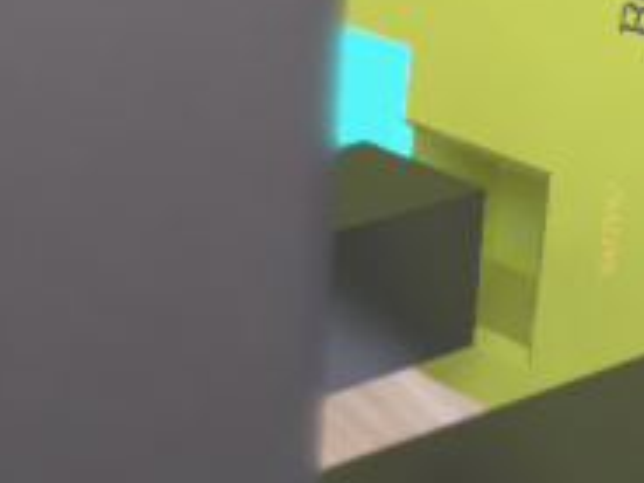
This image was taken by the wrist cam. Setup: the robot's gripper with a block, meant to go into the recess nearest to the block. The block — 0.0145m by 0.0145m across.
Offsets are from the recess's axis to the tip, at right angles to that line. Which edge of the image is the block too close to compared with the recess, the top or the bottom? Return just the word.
top

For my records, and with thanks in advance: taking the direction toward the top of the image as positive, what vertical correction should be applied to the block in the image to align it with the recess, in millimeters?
-0.9 mm

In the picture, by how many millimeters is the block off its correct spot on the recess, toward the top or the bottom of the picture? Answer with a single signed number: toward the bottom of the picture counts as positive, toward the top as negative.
-0.9 mm
